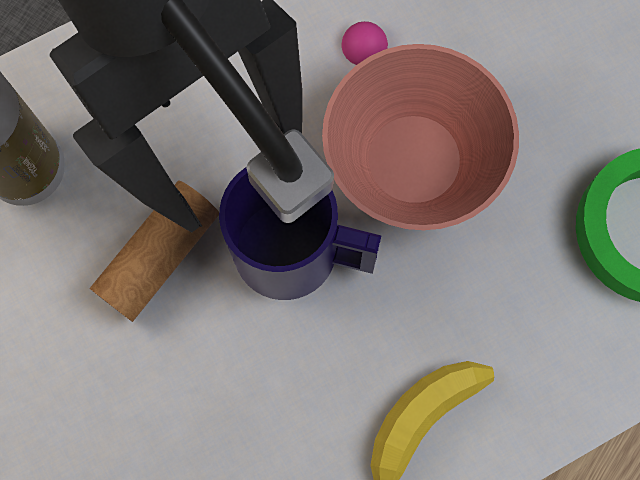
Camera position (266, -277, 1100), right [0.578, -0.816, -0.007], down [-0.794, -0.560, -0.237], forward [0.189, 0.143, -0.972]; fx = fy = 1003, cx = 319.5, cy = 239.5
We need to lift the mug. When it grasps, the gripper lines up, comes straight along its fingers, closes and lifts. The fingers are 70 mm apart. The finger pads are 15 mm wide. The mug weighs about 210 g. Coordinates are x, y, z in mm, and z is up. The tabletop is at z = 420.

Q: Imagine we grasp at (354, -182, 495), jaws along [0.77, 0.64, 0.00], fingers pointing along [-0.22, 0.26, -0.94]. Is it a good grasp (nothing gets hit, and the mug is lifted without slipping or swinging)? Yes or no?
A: Yes
